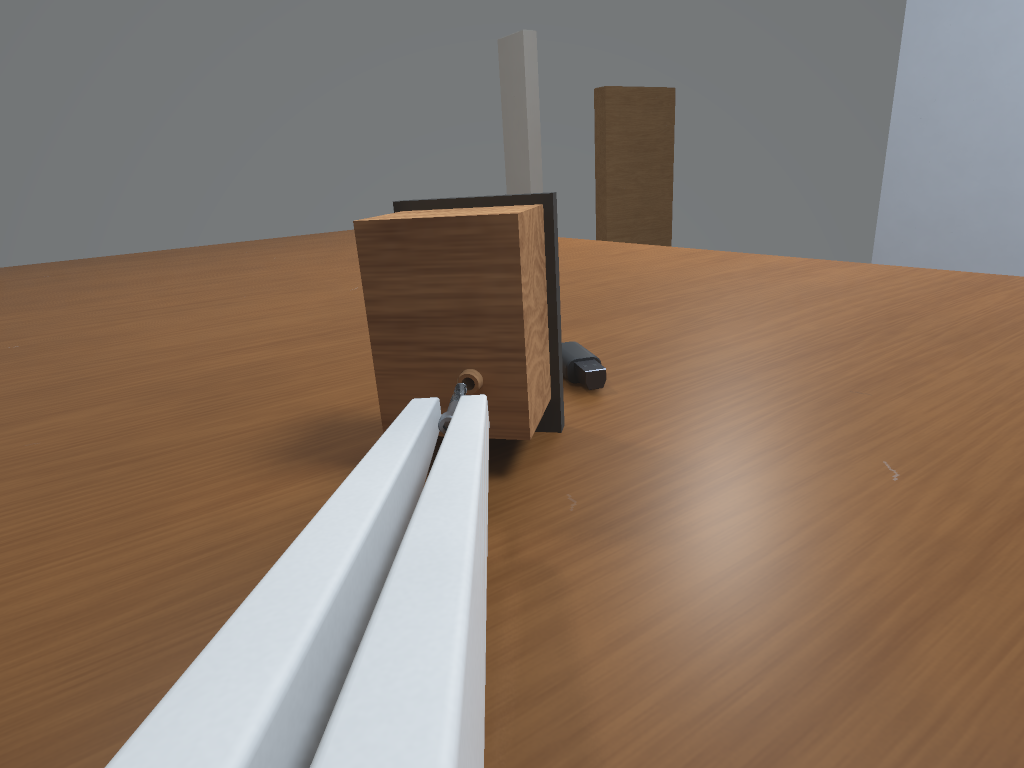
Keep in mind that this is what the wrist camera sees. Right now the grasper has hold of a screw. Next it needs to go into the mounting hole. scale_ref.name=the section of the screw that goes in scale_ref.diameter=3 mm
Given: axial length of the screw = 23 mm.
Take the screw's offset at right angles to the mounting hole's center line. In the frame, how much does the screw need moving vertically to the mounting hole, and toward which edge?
0.9 mm, toward the bottom edge
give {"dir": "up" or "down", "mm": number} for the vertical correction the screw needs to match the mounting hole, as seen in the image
{"dir": "down", "mm": 0.9}
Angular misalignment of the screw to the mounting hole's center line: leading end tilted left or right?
left
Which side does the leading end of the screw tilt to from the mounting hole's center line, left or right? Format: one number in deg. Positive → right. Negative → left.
-11.8
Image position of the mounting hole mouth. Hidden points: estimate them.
[468, 384]
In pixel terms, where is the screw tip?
[461, 388]
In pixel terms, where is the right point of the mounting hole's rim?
[474, 384]
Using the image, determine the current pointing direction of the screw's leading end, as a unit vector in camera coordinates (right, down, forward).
[0.03, -0.34, 0.94]
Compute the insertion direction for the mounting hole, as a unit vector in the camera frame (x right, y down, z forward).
[0.23, -0.34, 0.91]
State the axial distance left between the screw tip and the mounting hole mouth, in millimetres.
5.5
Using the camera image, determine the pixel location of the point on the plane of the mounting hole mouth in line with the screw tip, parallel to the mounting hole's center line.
[468, 380]
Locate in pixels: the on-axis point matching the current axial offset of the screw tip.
[461, 391]
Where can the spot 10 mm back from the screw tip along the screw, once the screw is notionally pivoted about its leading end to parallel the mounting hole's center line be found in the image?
[447, 403]
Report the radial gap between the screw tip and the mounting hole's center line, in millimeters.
0.9
